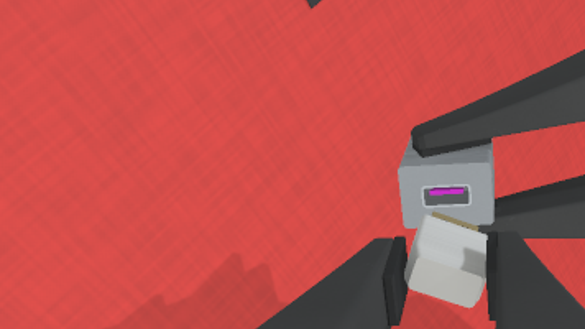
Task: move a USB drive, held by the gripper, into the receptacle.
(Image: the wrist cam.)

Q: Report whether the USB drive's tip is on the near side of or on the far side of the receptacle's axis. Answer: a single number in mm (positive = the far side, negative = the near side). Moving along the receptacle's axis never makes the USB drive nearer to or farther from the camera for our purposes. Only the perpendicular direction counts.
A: -3

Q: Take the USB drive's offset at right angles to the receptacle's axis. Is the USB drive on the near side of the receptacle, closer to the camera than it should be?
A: Yes

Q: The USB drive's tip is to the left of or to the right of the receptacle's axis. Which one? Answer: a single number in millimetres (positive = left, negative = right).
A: -3

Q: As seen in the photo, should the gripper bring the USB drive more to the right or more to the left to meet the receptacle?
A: It should bring it more to the left.

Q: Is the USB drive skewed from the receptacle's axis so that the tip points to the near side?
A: No

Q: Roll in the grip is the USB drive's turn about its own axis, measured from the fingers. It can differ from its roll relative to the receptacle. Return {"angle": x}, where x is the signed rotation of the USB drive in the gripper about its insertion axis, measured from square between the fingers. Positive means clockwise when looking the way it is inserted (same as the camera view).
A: {"angle": 23}

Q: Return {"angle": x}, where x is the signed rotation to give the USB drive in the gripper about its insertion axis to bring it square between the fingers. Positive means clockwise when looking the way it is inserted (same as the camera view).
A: {"angle": -23}

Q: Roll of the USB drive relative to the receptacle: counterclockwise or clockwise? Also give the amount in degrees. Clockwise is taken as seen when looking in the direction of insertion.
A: 23° clockwise

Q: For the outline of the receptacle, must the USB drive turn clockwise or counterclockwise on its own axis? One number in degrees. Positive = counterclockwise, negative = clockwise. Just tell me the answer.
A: 23
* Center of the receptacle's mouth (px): (446, 196)
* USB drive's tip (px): (453, 226)
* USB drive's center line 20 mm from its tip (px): (449, 251)
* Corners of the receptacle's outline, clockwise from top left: (423, 188), (468, 186), (469, 203), (424, 205)
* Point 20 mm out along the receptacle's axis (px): (442, 220)
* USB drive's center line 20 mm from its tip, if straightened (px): (448, 258)
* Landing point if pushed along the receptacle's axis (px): (458, 189)
